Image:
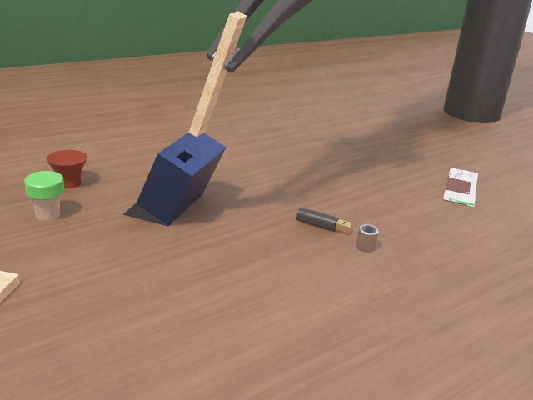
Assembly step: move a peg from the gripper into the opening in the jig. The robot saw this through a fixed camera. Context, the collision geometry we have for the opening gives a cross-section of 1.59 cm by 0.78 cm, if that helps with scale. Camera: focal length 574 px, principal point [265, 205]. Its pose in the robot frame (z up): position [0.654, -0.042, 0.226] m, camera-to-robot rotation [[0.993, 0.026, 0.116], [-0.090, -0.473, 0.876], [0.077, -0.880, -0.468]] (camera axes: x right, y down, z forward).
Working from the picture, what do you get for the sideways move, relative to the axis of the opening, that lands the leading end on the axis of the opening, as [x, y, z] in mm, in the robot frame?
[-0.7, 0.3, 0.3]

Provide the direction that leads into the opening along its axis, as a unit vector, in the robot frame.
[-0.35, 0.16, -0.92]

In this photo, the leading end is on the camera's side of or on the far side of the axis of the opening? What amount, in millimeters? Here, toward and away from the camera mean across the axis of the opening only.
0 mm

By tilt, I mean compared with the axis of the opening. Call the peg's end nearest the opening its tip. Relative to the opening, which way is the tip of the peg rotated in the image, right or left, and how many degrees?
Right, 5 degrees

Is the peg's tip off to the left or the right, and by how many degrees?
The right, 5°

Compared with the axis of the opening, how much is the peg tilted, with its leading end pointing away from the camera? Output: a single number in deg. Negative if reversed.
-1

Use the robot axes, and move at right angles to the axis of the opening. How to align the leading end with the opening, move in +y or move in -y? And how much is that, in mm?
0 mm

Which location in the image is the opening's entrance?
[185, 155]

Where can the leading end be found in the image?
[197, 131]

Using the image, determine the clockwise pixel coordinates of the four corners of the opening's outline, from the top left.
[176, 156], [185, 149], [193, 154], [184, 161]

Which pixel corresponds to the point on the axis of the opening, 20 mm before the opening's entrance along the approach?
[194, 136]

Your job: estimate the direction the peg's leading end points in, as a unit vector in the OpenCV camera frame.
[-0.36, 0.77, 0.53]

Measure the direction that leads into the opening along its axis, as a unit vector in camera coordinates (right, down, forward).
[-0.43, 0.73, 0.53]

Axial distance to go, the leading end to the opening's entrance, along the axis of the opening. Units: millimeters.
25 mm

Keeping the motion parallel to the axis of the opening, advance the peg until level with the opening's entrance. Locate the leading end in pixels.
[185, 156]

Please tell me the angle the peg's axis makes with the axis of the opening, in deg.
5
